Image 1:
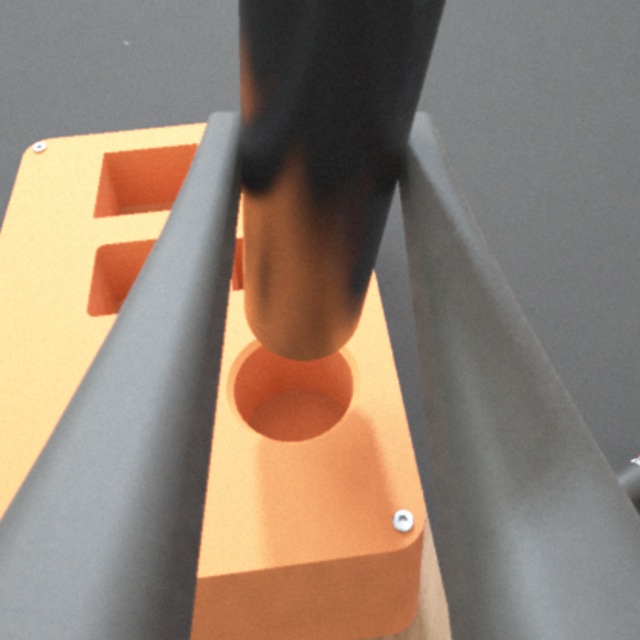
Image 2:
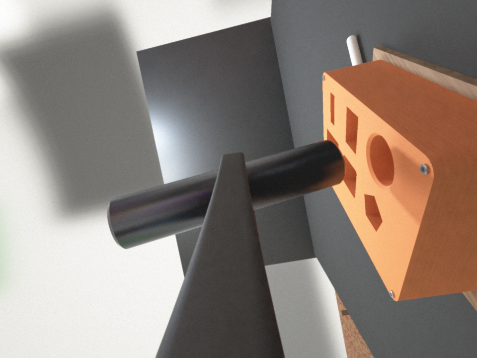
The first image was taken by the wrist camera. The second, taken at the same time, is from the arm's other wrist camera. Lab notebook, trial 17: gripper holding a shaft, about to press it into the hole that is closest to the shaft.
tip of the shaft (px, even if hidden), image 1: [302, 306]
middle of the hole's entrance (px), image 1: [293, 381]
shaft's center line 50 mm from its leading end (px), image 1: [316, 196]
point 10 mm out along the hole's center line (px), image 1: [290, 358]
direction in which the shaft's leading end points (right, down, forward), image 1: [-0.07, 0.61, 0.79]
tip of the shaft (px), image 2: [333, 161]
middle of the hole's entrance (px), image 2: [378, 161]
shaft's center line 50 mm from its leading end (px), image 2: [256, 183]
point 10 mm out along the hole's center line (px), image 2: [361, 164]
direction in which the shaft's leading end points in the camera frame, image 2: [0.95, -0.27, 0.15]
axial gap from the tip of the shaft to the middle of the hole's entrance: 26.1 mm
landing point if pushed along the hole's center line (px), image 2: [377, 153]
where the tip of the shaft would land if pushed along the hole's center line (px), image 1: [308, 370]

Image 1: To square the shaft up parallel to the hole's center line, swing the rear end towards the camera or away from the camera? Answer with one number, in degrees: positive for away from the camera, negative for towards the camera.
15

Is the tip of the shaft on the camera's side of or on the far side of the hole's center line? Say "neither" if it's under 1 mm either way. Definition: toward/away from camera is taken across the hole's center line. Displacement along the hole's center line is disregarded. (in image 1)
far side

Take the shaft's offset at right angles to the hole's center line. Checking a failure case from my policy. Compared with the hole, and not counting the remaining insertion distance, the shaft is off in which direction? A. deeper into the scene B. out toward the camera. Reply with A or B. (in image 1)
A

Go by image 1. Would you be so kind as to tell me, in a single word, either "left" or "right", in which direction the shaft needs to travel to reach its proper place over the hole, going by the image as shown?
left

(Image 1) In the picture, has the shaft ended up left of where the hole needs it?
No

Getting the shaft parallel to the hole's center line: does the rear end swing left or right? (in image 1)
left

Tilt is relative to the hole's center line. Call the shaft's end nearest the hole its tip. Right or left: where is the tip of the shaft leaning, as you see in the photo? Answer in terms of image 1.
left
